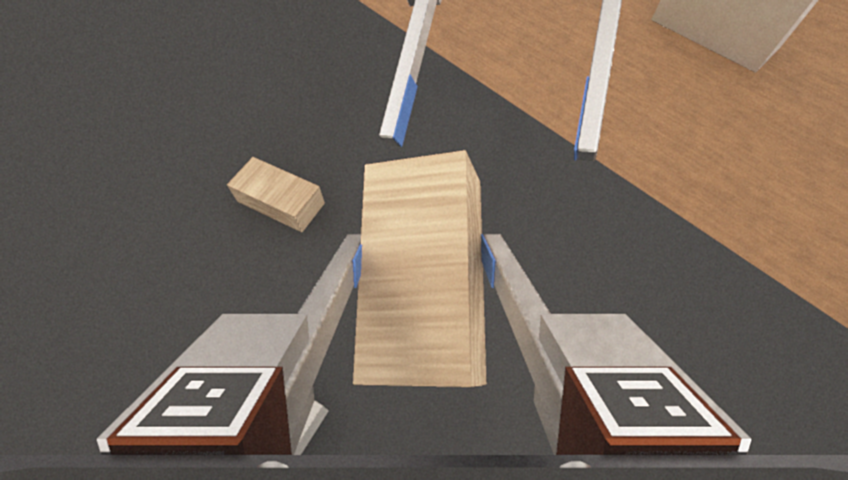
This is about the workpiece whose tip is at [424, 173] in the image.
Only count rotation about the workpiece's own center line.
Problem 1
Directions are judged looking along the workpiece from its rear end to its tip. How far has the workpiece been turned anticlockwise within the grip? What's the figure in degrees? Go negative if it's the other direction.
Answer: 17.8

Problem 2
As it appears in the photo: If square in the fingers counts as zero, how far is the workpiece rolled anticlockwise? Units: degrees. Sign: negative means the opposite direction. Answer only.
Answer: 17.8

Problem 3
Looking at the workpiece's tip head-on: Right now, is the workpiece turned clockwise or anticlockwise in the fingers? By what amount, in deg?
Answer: Clockwise, 17.8°
